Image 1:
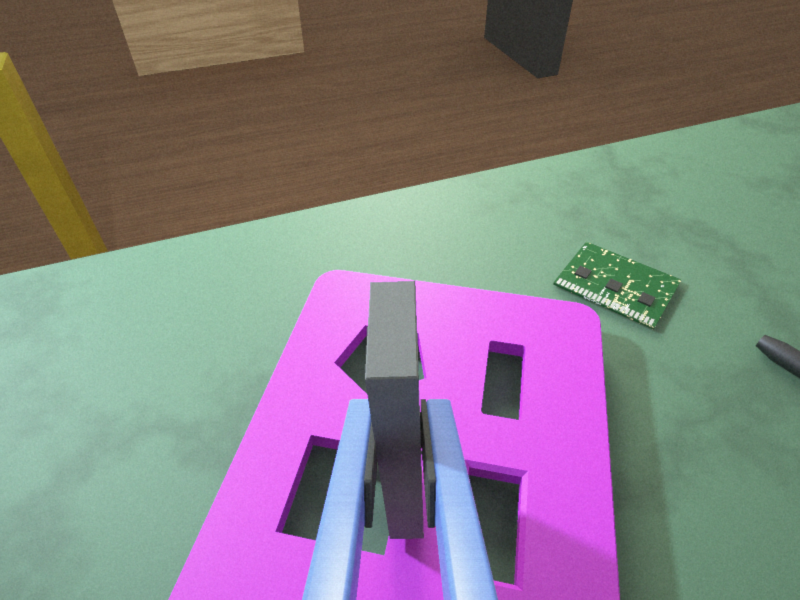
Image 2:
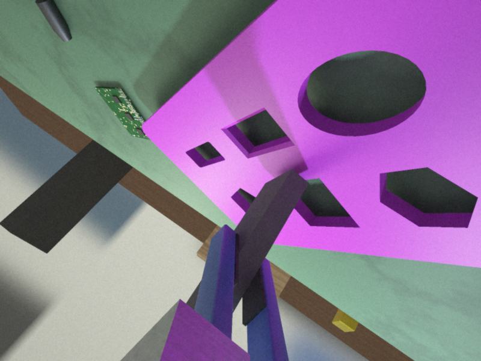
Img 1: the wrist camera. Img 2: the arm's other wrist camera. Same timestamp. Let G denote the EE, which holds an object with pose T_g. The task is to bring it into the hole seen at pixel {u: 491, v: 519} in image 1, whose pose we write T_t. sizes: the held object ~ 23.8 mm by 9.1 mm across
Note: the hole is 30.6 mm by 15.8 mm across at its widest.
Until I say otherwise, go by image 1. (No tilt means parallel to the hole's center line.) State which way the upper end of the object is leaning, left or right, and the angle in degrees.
Left, 2.0 degrees

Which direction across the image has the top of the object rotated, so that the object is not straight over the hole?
Left

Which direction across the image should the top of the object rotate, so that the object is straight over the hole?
Right

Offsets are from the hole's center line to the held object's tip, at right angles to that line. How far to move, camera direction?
0.7 mm toward the camera.

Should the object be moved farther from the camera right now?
No

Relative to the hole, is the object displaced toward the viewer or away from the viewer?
Away from the viewer

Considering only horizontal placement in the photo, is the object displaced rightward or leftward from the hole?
It's displaced leftward.

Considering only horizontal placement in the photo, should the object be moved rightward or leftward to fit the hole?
It should be moved rightward.

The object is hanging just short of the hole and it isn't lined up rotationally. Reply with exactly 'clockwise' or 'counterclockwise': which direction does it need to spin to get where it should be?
clockwise

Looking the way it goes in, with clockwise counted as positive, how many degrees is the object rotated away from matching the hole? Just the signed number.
-11.8
